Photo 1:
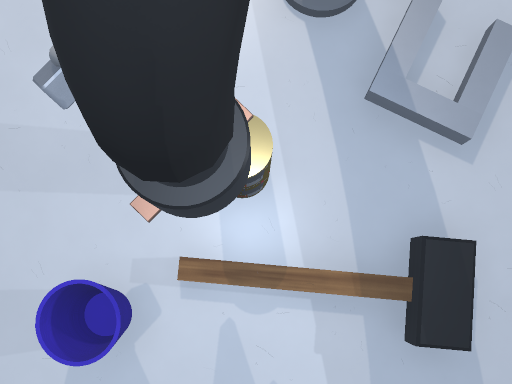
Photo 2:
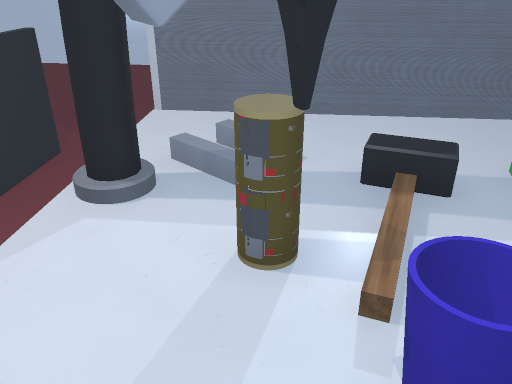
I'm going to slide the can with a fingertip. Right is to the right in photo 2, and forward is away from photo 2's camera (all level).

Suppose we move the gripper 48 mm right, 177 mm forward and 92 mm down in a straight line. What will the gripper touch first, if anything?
The can
